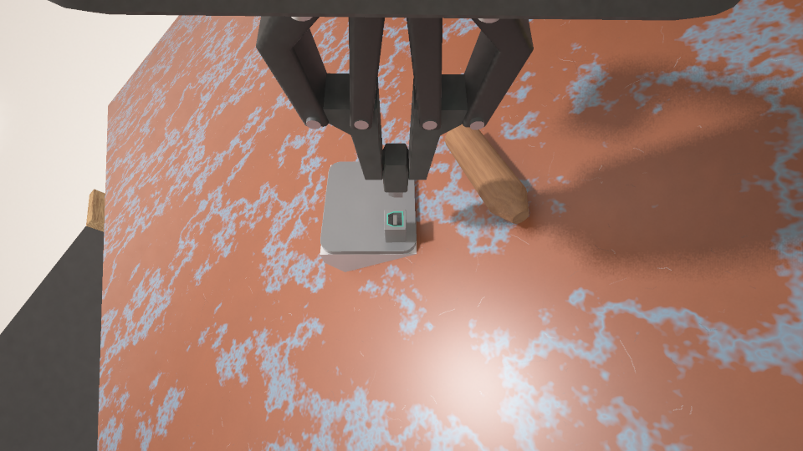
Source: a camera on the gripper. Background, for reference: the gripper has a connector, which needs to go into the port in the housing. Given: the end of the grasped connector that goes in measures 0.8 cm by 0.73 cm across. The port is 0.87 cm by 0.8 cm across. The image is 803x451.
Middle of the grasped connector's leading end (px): x=395, y=190
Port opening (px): x=395, y=219
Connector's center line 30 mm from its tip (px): x=395, y=161
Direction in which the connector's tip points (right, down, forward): [-0.02, 0.33, 0.94]
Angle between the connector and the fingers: 0 deg
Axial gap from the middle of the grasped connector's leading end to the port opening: 21.9 mm
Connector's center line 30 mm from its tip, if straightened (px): x=395, y=152
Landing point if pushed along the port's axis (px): x=396, y=212

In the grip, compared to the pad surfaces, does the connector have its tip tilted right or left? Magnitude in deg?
0 deg

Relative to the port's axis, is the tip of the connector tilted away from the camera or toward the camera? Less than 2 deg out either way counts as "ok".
Away

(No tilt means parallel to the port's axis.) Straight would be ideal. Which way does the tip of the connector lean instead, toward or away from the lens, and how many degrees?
Away from the lens, 10°

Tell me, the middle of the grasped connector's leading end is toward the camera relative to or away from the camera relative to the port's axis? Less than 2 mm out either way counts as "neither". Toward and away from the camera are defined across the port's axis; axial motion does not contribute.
Away

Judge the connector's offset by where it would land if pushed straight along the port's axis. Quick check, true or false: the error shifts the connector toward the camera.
False
